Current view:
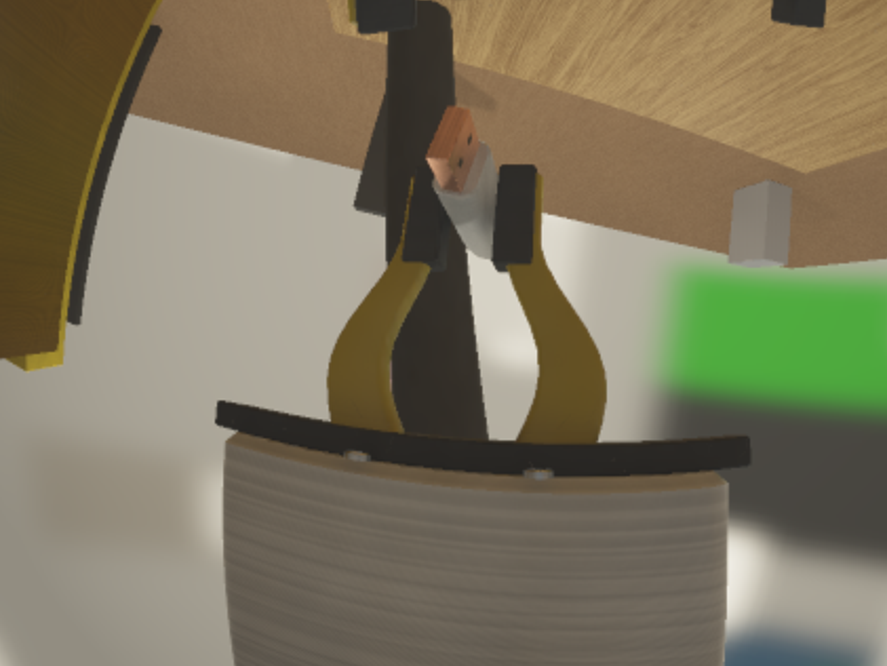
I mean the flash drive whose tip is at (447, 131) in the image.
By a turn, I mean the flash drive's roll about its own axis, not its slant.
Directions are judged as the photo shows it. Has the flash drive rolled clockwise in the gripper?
yes
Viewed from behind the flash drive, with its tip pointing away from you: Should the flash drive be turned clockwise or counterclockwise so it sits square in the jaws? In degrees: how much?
clockwise, 12 degrees
